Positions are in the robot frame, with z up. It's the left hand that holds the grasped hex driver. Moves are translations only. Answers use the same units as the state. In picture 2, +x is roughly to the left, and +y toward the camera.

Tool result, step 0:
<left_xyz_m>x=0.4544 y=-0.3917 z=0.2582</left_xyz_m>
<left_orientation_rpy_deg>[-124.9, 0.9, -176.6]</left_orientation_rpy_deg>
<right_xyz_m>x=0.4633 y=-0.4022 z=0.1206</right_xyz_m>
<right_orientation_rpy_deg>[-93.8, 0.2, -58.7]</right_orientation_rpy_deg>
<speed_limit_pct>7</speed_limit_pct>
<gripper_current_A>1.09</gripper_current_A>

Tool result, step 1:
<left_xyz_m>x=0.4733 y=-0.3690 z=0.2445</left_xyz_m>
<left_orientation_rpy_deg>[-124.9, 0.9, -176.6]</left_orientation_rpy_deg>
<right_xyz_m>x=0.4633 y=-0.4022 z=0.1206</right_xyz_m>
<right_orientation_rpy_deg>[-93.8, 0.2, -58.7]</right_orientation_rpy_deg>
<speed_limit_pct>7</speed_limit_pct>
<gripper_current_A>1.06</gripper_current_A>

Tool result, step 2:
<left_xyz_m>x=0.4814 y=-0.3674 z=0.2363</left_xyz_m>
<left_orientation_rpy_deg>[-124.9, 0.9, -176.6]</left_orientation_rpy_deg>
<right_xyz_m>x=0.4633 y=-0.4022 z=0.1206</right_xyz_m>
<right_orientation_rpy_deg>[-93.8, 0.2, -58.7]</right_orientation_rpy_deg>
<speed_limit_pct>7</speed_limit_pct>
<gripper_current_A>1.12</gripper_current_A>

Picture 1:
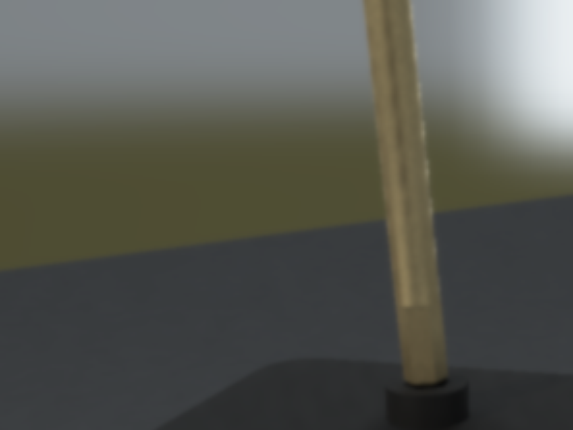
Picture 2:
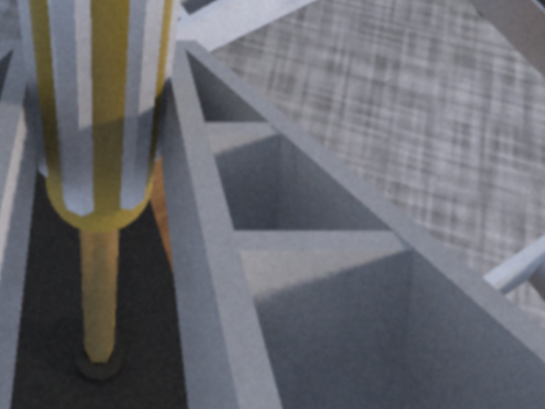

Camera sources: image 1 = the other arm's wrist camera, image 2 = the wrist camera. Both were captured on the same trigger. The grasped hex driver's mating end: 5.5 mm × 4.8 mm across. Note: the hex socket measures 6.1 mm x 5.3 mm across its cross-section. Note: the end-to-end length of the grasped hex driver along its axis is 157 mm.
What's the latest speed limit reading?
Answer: 7%
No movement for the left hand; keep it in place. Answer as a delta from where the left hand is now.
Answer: x=0.0000 y=0.0000 z=0.0000
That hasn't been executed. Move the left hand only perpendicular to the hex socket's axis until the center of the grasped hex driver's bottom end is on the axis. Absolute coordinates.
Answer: x=0.4814 y=-0.3674 z=0.2363
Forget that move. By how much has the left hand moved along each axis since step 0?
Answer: x=0.0270 y=0.0243 z=-0.0219
